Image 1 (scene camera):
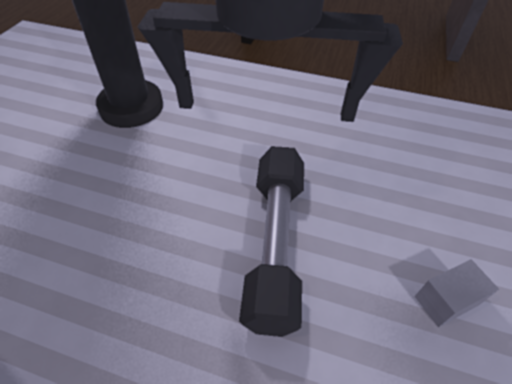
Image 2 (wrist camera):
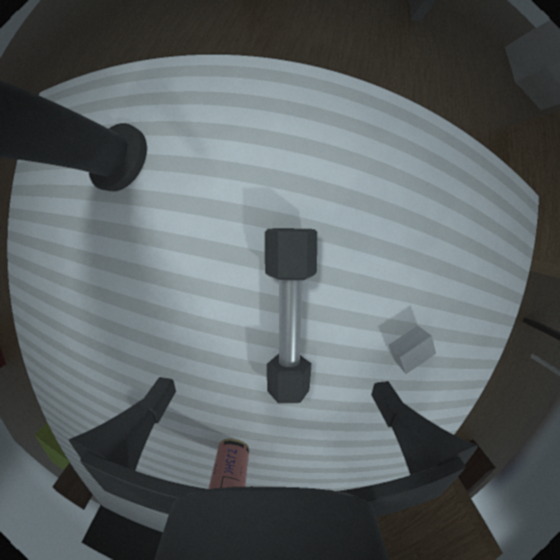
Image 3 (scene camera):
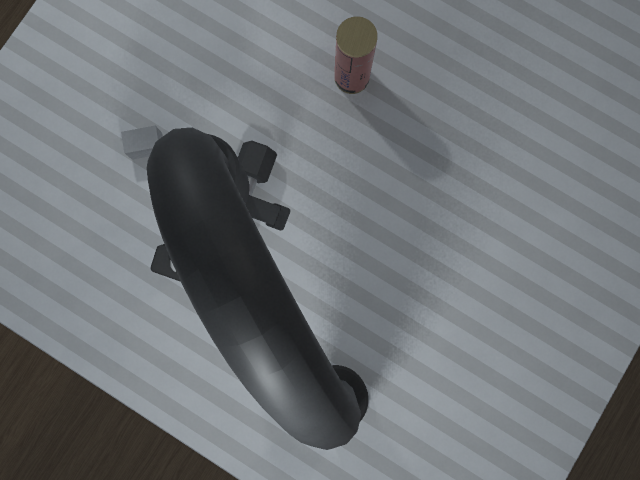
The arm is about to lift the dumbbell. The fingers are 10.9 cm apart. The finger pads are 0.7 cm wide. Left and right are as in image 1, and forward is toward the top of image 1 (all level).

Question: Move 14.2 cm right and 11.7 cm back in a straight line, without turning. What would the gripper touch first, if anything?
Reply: Nothing
